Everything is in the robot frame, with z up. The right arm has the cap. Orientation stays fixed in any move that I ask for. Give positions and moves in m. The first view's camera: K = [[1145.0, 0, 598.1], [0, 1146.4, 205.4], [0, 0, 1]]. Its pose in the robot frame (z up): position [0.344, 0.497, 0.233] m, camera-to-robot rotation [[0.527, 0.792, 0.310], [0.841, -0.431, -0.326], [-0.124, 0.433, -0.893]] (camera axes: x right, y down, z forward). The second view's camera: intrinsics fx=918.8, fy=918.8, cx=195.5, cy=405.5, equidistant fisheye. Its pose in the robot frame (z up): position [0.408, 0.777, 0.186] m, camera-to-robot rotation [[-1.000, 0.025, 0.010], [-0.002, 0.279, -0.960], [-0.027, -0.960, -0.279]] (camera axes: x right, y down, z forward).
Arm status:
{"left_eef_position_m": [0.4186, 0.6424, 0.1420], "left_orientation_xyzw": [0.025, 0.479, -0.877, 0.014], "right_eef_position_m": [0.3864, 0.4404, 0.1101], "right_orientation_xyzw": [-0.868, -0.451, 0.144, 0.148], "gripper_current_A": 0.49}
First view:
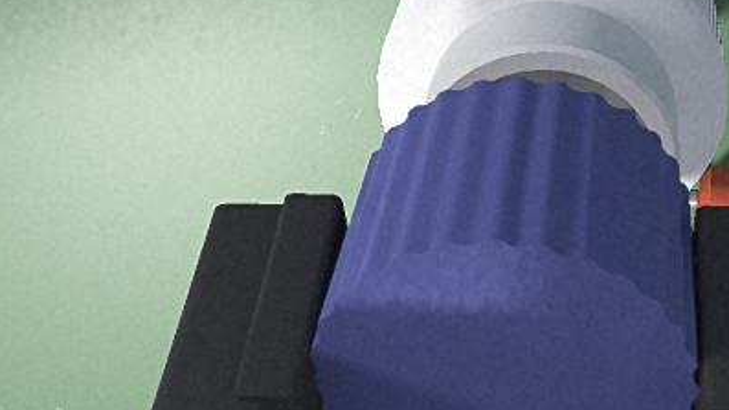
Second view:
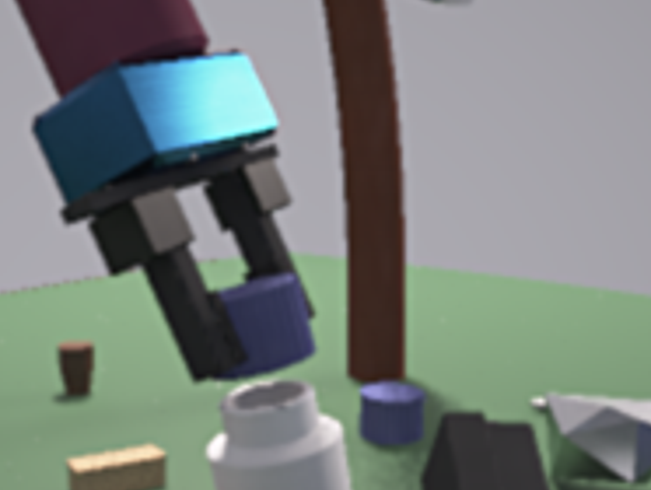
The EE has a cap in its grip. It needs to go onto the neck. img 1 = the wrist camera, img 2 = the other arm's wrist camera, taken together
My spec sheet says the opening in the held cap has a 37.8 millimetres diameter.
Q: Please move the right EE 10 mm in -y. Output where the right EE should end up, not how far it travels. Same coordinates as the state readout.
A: [0.3864, 0.4304, 0.1101]
